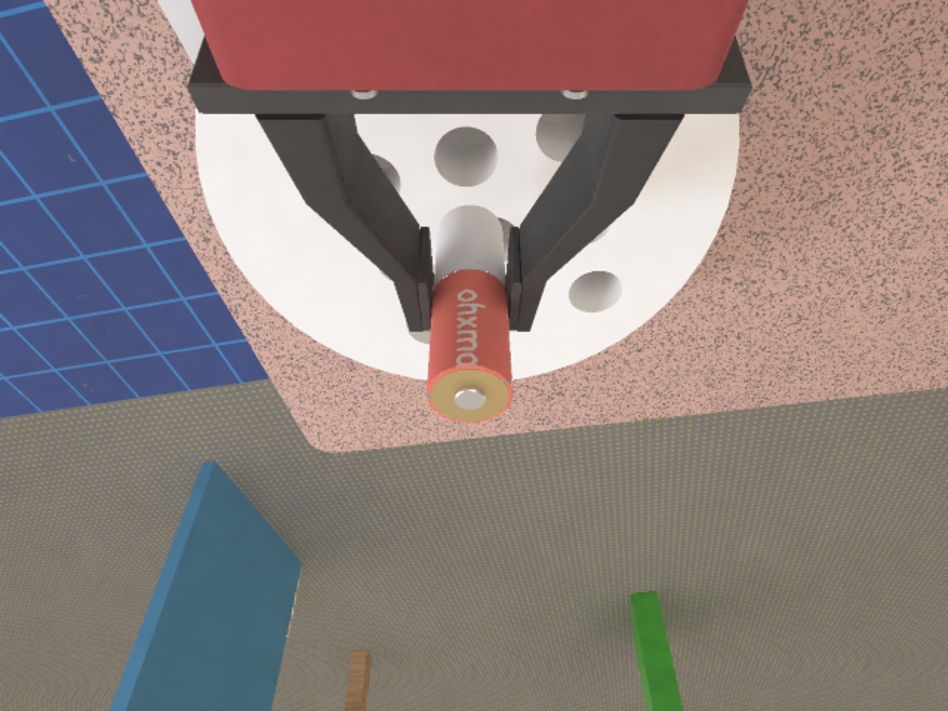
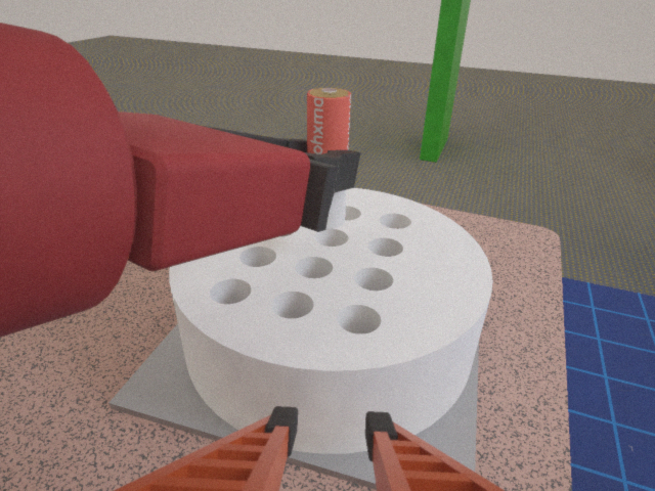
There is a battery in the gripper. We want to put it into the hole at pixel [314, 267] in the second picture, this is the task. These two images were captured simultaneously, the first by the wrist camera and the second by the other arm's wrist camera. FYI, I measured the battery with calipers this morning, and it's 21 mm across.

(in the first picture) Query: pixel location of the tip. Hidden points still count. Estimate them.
(469, 233)
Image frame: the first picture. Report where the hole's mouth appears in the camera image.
(466, 157)
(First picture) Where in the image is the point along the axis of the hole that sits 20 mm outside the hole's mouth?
(465, 188)
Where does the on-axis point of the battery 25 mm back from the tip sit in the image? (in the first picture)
(469, 280)
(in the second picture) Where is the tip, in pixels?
(326, 220)
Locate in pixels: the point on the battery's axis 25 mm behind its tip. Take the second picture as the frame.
(327, 179)
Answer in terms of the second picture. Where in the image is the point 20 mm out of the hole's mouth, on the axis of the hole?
(314, 237)
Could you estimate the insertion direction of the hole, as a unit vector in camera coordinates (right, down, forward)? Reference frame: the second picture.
[-0.02, 0.85, 0.53]
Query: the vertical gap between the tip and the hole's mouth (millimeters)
23.5
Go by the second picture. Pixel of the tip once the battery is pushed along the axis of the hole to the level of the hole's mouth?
(325, 255)
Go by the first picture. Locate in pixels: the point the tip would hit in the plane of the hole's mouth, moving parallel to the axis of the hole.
(469, 195)
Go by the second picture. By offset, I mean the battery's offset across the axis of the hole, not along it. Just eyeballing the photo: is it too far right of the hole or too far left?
It's too far right.
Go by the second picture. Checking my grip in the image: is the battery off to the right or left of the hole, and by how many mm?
Right, 6.5 mm
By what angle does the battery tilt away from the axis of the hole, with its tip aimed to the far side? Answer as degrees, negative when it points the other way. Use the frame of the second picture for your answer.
0.0
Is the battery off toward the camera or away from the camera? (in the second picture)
away from the camera
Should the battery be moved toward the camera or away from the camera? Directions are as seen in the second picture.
toward the camera
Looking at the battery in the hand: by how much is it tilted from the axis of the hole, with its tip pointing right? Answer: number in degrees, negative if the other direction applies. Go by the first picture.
0.0
